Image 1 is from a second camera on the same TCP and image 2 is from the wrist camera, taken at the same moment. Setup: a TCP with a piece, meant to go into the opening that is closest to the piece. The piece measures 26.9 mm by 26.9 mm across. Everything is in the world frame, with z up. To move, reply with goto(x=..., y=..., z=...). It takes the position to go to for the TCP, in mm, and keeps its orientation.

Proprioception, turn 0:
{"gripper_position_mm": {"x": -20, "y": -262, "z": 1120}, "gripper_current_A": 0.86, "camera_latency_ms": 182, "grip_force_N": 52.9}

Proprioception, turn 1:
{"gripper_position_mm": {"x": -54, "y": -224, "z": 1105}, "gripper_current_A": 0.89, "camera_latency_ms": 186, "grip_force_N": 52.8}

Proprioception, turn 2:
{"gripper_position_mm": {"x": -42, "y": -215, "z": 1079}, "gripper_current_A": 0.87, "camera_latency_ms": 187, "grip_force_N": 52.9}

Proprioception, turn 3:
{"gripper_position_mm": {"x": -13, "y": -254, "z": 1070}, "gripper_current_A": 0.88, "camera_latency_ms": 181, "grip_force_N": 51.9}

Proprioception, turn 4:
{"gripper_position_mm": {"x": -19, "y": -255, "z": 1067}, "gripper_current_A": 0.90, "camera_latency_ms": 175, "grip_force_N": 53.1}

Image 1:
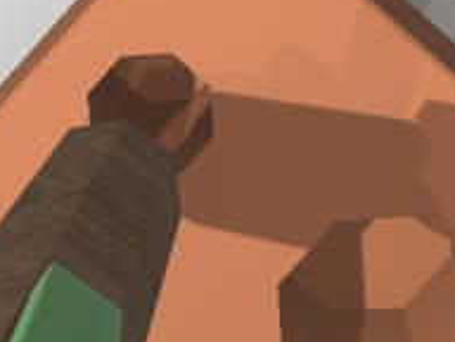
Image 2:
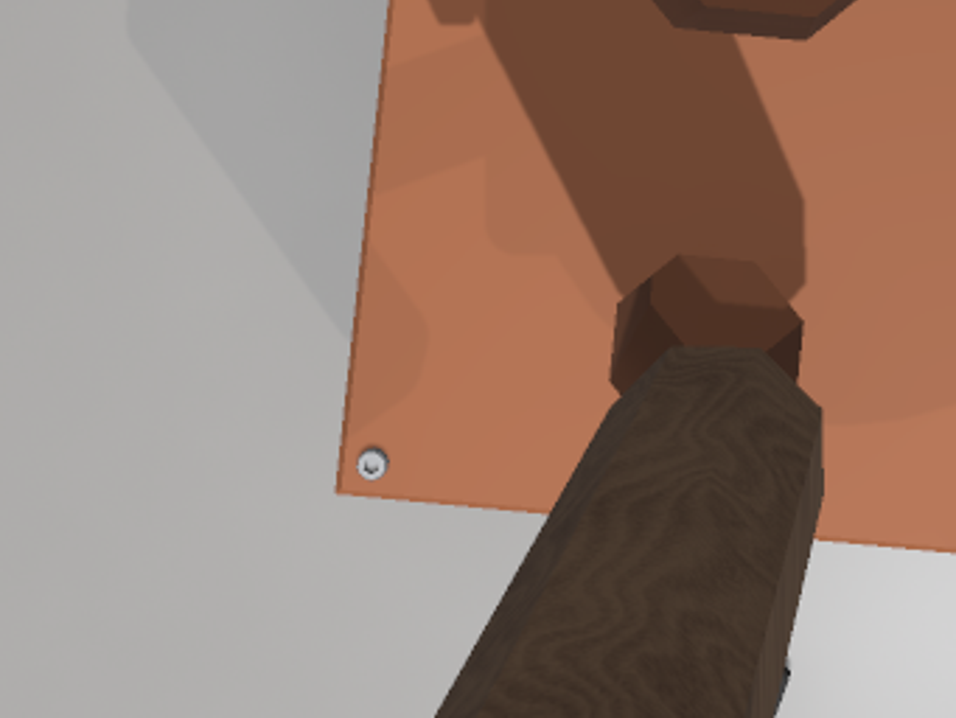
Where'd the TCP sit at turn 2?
{"x": -42, "y": -215, "z": 1079}

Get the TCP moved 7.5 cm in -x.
goto(x=-94, y=-255, z=1067)

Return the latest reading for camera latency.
175 ms
